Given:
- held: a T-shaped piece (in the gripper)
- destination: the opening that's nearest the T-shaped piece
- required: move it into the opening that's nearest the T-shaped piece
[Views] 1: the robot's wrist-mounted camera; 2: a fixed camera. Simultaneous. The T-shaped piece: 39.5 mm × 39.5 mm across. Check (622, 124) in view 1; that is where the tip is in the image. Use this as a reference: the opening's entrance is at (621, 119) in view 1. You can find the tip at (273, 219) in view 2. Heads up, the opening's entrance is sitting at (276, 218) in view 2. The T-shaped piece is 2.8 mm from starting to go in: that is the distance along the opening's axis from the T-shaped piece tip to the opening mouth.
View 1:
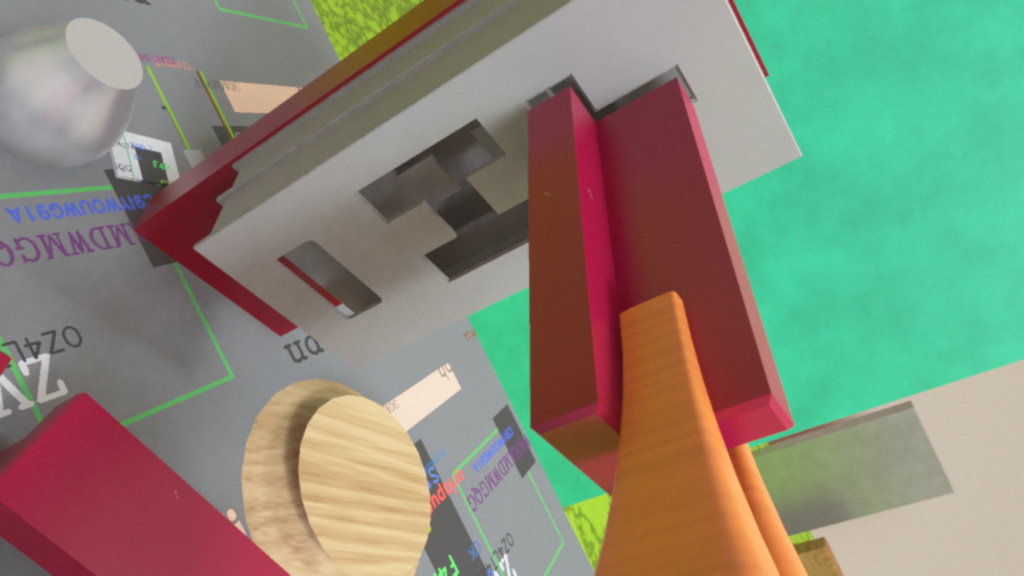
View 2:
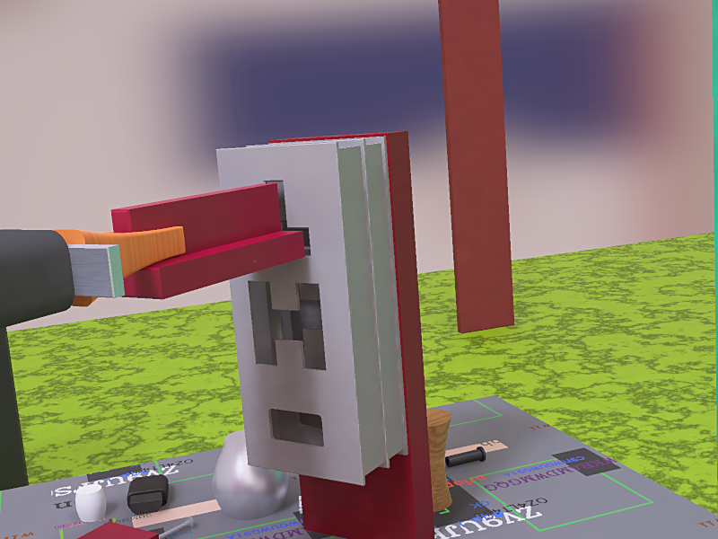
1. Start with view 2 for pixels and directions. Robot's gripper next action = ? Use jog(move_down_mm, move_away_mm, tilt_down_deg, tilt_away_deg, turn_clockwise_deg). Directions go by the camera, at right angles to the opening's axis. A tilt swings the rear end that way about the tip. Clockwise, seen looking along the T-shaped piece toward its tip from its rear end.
jog(-0.2, -0.1, 0, 0, 0)
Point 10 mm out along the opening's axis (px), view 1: (625, 138)
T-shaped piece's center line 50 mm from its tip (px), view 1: (642, 238)
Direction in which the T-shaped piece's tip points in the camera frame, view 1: [0.01, -0.71, 0.71]
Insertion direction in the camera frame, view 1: [0.01, -0.71, 0.71]
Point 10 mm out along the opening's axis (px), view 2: (265, 221)
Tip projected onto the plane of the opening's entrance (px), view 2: (276, 219)
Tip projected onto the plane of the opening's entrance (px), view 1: (621, 119)

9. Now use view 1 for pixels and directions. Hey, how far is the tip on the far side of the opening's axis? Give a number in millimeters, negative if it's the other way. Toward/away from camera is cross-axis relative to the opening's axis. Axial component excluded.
0.0
